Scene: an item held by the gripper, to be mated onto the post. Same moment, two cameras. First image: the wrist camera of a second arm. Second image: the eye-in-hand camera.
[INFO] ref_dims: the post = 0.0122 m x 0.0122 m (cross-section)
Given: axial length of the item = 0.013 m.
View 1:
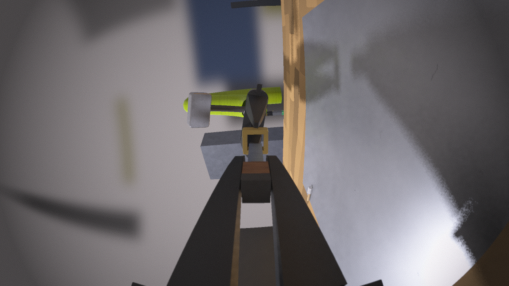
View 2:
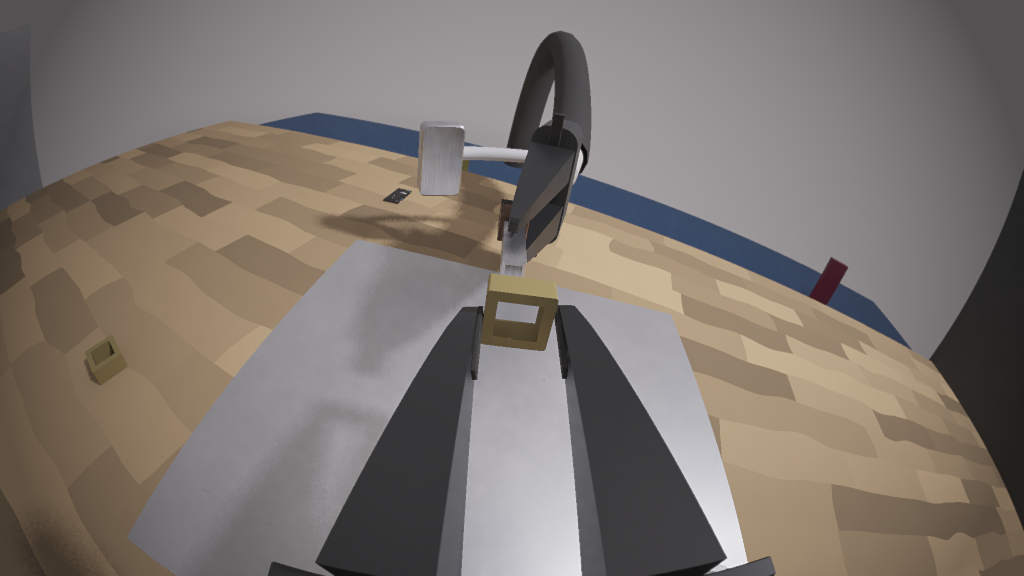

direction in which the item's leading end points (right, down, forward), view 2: [0.01, -0.56, 0.83]
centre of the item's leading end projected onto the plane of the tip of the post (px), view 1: x=255, y=150

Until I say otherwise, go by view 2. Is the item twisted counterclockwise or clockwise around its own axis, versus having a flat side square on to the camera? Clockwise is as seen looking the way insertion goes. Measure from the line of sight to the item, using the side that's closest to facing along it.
clockwise
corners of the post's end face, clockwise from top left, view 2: x=505, y=264, x=522, y=266, x=520, y=281, x=503, y=279
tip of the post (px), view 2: x=512, y=273
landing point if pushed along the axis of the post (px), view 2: x=517, y=273
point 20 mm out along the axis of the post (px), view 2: x=512, y=295
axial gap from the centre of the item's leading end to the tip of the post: 26 mm

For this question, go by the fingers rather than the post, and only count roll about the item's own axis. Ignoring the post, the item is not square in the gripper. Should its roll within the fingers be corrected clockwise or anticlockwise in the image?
Anticlockwise
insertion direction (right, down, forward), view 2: [0.01, -0.56, 0.83]
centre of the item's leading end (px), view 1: x=255, y=142

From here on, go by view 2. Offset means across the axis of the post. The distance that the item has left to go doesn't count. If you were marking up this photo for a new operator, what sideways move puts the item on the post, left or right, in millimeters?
Left, 2 mm

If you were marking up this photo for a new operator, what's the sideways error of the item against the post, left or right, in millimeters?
Right, 2 mm
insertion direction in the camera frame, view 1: [0.00, 0.32, -0.95]
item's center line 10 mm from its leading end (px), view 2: x=517, y=318
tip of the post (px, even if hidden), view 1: x=255, y=148
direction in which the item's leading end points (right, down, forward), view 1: [0.00, 0.32, -0.95]
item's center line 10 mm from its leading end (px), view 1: x=255, y=139
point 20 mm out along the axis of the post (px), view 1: x=255, y=142
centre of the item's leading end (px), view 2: x=517, y=304
